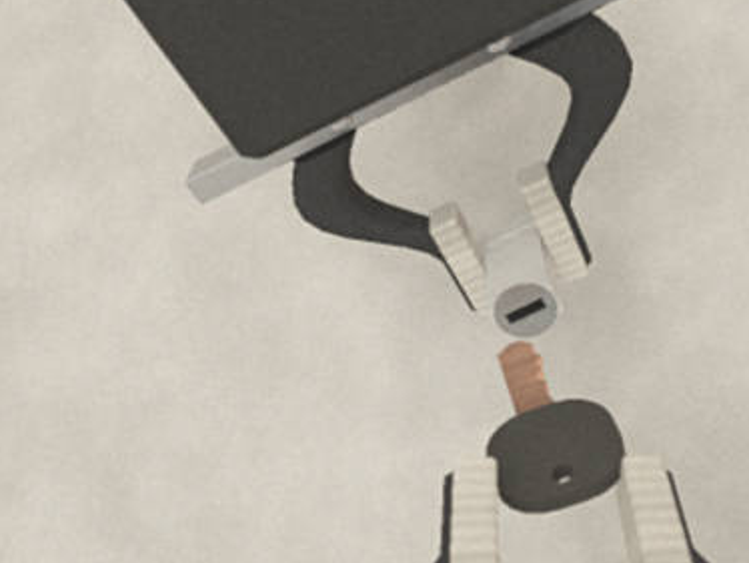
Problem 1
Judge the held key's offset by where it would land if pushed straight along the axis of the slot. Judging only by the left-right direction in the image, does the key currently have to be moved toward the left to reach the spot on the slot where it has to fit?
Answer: No
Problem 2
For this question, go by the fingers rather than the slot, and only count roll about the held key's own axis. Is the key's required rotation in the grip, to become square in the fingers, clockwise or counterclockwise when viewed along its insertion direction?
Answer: Clockwise
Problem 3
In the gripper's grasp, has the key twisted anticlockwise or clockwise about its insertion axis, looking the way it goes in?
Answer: Anticlockwise
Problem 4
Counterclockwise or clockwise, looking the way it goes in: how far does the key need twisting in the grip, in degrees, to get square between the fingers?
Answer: clockwise, 16 degrees
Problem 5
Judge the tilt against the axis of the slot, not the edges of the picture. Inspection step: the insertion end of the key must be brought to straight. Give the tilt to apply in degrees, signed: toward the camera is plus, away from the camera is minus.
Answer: 4°
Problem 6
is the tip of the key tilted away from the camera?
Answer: yes
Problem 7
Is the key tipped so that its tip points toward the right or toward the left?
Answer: Its tip points toward the left.
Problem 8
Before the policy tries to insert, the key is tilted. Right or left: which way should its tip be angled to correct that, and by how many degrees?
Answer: Right, 8 degrees
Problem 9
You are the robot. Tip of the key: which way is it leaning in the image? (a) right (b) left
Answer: b
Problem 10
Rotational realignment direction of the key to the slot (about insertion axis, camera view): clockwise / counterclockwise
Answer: counterclockwise
